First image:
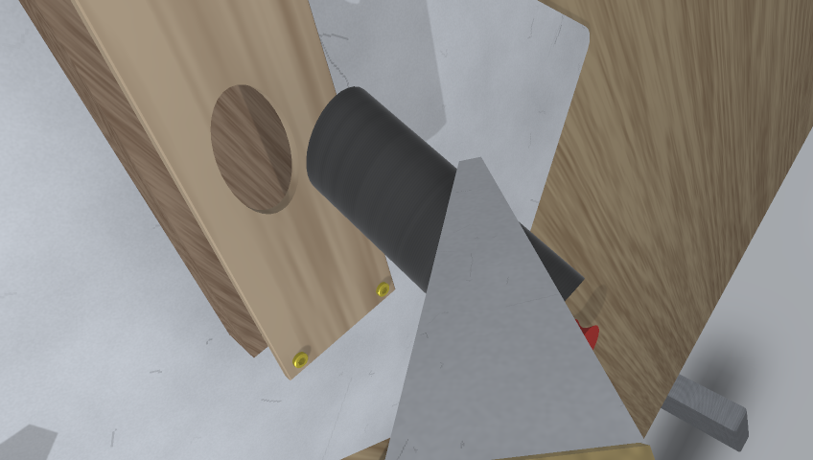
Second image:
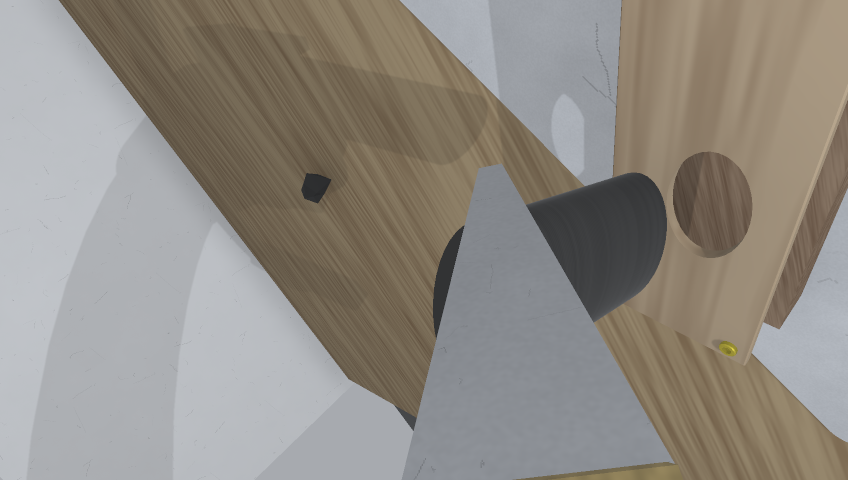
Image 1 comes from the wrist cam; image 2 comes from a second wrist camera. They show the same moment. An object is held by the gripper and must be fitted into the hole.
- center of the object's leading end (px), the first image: (340, 143)
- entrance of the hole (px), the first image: (258, 153)
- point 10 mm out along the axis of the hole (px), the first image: (280, 165)
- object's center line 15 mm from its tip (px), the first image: (386, 184)
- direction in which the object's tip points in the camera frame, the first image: [-0.71, -0.66, 0.26]
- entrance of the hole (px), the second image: (706, 208)
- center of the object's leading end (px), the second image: (623, 239)
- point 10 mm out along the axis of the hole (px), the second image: (687, 232)
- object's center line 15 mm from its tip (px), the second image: (594, 253)
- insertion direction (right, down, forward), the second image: [0.68, -0.61, 0.41]
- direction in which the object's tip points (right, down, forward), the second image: [0.70, -0.22, 0.68]
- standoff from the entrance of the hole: 18.9 mm
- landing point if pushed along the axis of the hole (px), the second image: (661, 196)
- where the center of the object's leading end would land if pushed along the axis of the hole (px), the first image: (294, 124)

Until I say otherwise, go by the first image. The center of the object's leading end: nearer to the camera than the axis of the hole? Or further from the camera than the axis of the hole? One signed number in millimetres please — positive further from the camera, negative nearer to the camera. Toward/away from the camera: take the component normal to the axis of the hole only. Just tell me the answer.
+6.4

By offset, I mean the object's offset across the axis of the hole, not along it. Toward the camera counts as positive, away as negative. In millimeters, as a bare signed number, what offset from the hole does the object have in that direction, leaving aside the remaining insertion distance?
-6.4

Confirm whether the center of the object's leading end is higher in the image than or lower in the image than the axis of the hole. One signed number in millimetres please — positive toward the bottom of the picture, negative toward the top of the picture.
-10.3

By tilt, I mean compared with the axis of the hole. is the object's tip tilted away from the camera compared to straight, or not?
no

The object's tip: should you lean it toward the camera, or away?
away

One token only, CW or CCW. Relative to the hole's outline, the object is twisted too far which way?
CCW

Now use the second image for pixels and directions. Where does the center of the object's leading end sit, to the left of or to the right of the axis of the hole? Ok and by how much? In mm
10.5 mm left

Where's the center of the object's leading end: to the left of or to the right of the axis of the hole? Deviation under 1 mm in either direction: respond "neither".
left
